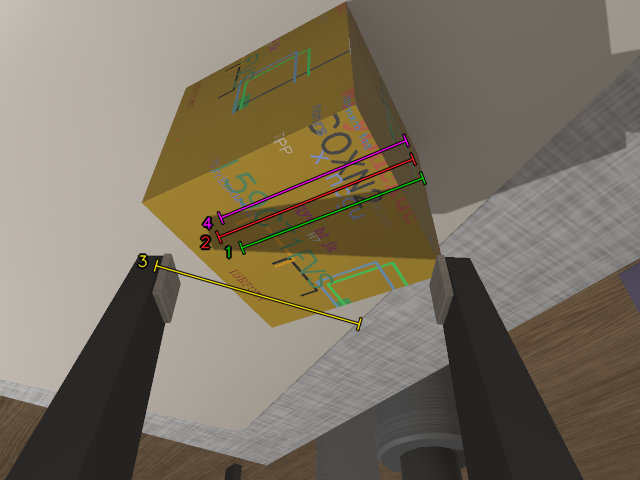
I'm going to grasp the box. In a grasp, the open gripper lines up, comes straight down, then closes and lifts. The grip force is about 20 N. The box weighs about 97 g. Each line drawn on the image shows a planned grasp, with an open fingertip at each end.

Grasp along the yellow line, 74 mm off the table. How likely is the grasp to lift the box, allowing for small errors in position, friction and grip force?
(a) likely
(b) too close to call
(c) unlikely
c
